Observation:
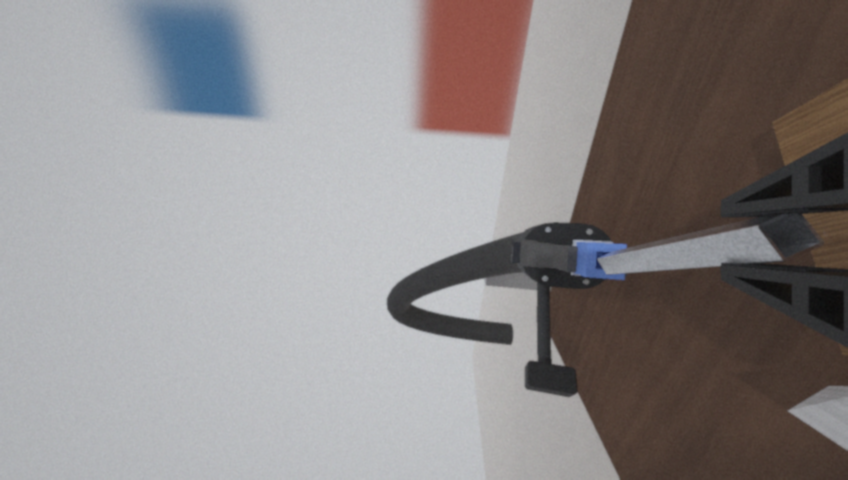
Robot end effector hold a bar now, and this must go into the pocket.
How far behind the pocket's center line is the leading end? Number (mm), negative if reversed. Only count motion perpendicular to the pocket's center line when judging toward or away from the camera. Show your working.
Leading end at (610, 262), pocket at (605, 260)
Gap along the axis ≈ 18.8 mm
Pushed straight in, it lands at (596, 260)
Its miss has a component of 9.0 px toward the viewer
Scale that way ≈ 1.79 px/mm
Offset = 9.0 / 1.79 = 5.0 mm
=> -5.0
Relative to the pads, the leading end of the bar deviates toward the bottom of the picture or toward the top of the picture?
Down
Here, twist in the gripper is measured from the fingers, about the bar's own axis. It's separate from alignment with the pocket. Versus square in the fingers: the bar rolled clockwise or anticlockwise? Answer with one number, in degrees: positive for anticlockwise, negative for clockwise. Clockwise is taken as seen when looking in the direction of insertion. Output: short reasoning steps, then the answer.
Across its leading end, its midline runs from (605, 254) to (615, 271)
Square in the fingers, that would run from (609, 253) to (611, 271)
So it's rolled about 27° anticlockwise
=> 27
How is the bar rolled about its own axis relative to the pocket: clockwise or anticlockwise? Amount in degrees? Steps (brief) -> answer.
Across its leading end, its midline runs from (605, 254) to (615, 271)
Matched to the pocket, that would run from (610, 253) to (610, 271)
So it's rolled about 30° anticlockwise
=> 30° anticlockwise
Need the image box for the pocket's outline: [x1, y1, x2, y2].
[595, 251, 616, 270]
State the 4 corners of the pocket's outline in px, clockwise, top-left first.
(596, 251), (616, 252), (615, 270), (595, 269)
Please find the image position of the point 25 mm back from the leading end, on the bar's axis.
(636, 258)
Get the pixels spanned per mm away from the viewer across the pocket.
1.8
